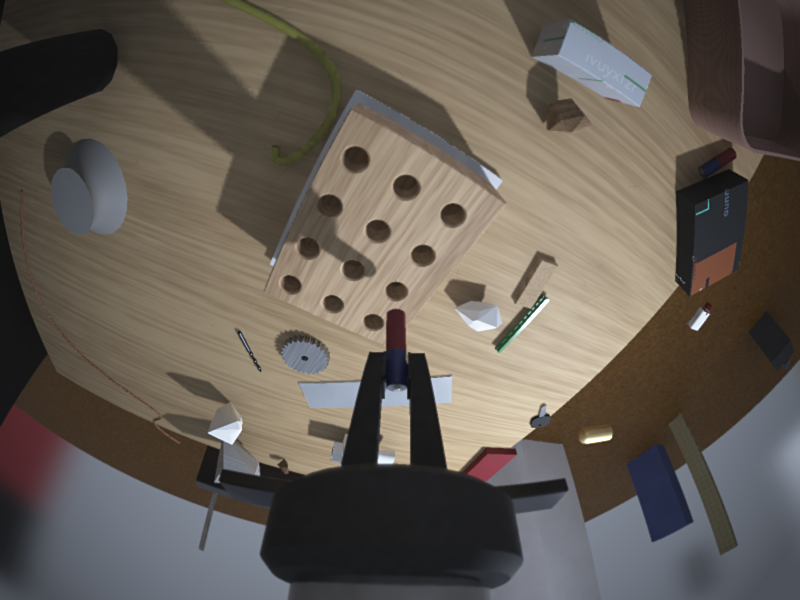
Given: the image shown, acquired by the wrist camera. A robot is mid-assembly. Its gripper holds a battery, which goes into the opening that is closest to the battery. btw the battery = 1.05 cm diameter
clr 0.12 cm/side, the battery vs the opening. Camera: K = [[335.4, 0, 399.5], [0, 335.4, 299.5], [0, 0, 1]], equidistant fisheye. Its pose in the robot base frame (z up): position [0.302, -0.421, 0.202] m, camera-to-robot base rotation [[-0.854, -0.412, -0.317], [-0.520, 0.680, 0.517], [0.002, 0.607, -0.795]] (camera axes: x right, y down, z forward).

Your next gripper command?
Swing the battery's tail end 15° toward the camera, pivoting on its tip. Move the battery 0.20 cm toward the camera. Then guide it straight in.

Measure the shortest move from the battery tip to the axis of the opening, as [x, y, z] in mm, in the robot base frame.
[1.0, -1.7, 0.0]

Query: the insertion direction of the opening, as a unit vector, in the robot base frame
[0.00, 0.00, -1.00]

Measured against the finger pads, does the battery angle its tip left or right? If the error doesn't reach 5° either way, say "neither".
neither

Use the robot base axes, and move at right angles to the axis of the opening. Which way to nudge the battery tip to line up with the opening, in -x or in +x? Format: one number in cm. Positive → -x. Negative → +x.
-0.10

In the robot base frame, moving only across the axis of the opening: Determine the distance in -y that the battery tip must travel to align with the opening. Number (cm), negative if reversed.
0.17

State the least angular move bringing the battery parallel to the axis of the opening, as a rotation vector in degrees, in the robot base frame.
[13, 9, 0]
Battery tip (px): (395, 313)
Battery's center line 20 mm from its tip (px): (396, 345)
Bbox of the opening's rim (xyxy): [385, 282, 406, 300]
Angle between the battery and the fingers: 20°
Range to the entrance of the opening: 19.8 cm
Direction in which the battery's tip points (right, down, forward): [-0.02, -0.80, 0.61]
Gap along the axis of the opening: 1.81 cm
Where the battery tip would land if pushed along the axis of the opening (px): (396, 294)
